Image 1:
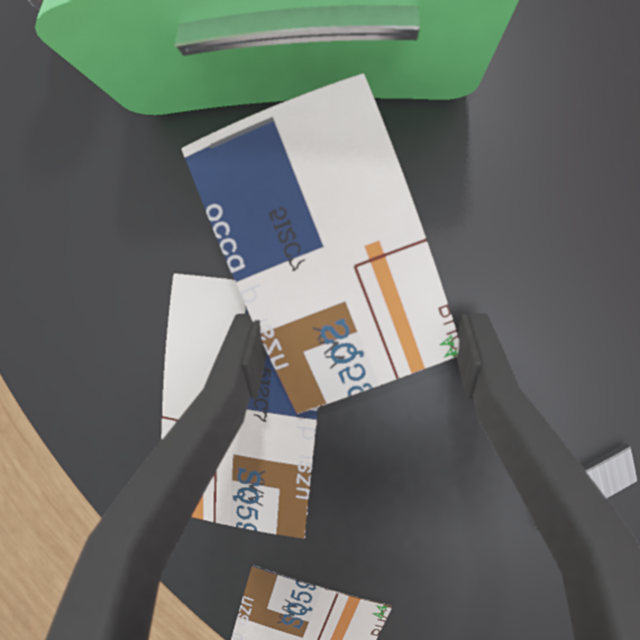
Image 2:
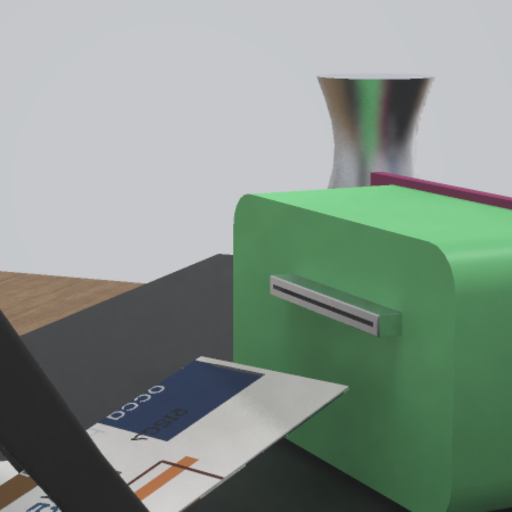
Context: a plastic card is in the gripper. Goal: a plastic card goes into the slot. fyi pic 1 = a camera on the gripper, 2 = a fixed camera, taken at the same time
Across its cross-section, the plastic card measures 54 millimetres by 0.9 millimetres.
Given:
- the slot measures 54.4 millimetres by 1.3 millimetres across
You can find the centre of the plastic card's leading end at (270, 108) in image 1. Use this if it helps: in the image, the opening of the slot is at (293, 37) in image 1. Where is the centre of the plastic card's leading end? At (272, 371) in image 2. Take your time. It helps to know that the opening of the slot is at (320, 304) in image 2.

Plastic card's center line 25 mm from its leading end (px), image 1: (302, 190)
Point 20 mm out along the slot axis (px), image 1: (288, 108)
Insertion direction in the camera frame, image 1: [0.00, -1.00, -0.02]
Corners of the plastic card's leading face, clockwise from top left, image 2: (205, 356), (345, 385), (345, 388), (205, 359)
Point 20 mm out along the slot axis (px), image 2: (253, 311)
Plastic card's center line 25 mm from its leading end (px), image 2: (211, 413)
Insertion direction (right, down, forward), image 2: [0.92, -0.05, 0.40]
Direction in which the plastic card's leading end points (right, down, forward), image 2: [0.68, -0.36, 0.64]
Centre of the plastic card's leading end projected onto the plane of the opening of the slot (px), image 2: (303, 367)
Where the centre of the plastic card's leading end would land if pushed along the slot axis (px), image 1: (272, 78)
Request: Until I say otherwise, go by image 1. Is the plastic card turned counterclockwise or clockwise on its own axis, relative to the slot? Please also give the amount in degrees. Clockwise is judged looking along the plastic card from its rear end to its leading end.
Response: 1° clockwise
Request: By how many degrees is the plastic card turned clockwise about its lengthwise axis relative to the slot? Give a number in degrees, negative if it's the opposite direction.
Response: 1
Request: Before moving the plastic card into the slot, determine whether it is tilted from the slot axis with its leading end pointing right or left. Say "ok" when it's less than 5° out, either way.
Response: Left
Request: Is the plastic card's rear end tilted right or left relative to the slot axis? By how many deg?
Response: 23° right
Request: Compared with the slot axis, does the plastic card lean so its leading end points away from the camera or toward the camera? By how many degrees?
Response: 12° toward
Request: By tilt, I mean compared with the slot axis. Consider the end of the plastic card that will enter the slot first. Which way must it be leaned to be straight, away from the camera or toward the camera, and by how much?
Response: Away from the camera, 12°
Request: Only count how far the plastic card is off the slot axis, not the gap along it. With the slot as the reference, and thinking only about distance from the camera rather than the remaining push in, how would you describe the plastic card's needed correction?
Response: Closer to the camera
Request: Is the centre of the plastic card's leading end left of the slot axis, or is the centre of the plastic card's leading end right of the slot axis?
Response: Left
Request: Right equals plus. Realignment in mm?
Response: 4.5 mm
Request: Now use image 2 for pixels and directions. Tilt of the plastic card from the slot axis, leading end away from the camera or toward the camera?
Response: Away
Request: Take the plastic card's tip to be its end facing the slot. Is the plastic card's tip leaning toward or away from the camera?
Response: It's leaning away from the camera.
